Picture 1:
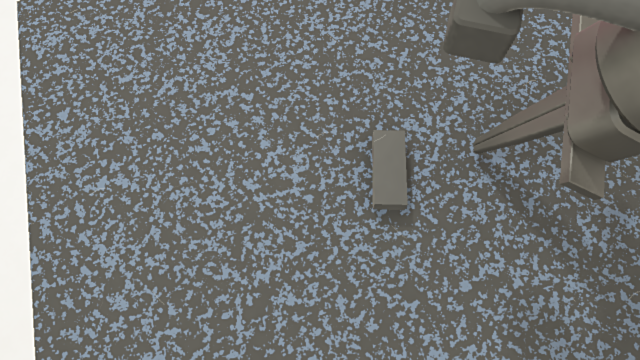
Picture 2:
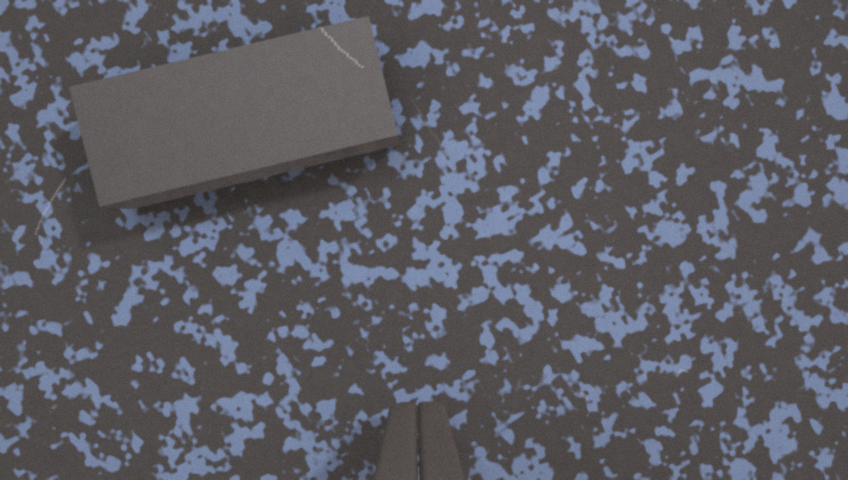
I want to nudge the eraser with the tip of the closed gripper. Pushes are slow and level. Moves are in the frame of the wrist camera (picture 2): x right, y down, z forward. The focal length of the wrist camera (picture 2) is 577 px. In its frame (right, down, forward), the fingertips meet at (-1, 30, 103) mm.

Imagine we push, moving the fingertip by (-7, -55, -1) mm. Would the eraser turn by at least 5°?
Yes.

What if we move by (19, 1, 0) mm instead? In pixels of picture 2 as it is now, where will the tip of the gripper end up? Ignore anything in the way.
(525, 415)

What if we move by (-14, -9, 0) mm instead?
(338, 357)

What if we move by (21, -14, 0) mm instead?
(535, 331)
